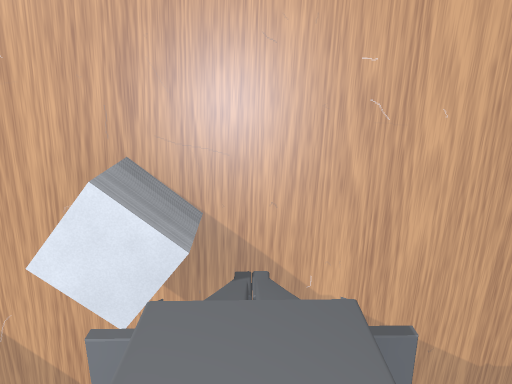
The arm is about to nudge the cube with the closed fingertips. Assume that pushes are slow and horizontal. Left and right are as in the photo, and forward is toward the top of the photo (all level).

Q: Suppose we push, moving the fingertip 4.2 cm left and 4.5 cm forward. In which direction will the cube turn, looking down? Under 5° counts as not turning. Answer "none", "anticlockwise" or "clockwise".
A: anticlockwise

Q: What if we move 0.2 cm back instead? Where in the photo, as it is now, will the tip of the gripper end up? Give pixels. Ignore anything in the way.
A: (251, 287)
